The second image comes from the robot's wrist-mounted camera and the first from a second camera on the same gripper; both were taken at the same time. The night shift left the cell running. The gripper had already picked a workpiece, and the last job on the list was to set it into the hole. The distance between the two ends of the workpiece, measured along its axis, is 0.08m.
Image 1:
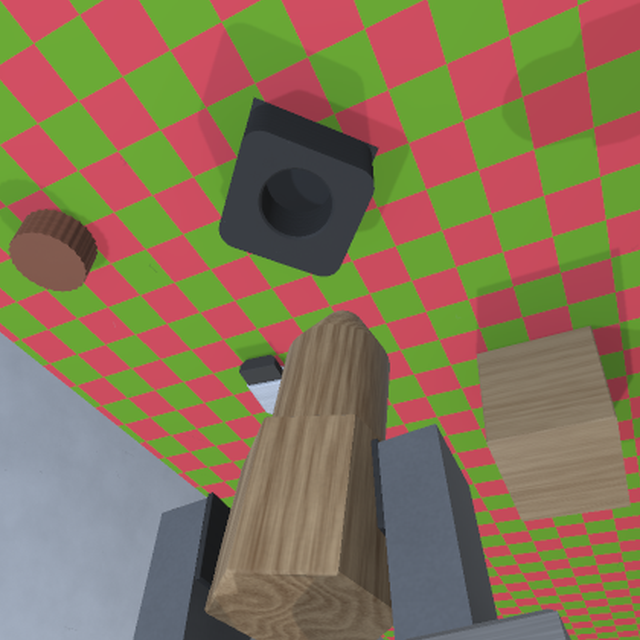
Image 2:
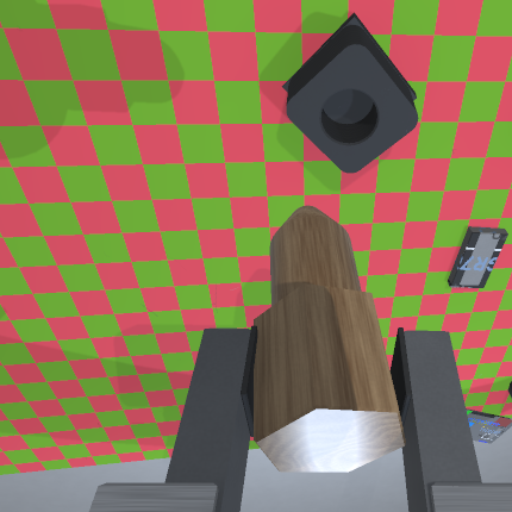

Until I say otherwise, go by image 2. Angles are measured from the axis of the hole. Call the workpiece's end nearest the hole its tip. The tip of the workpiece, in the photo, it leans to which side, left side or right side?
left

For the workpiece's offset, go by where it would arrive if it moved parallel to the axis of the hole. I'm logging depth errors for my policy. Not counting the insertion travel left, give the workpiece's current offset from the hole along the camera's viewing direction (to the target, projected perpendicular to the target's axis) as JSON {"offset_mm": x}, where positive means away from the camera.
{"offset_mm": -3.4}

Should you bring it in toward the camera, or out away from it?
Out away from it

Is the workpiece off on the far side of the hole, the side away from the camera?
No

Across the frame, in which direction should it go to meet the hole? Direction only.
right

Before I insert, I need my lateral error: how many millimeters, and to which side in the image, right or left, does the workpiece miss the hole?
17.9 mm, left

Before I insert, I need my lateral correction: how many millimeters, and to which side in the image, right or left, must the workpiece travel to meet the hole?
17.9 mm, right
